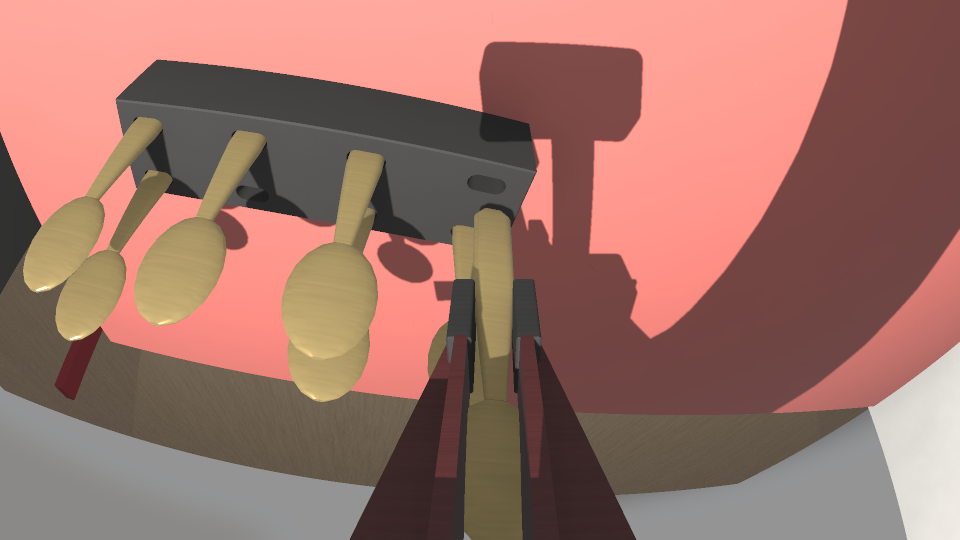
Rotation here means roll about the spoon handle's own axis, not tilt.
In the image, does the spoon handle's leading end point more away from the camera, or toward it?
away

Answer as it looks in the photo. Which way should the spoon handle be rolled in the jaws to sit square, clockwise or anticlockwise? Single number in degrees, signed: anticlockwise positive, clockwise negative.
14

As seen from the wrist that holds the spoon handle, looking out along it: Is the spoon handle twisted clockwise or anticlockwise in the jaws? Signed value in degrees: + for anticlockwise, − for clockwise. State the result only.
-14

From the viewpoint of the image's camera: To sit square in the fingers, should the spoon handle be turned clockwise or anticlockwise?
anticlockwise

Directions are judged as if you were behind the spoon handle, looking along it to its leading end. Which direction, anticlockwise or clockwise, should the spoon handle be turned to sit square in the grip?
anticlockwise
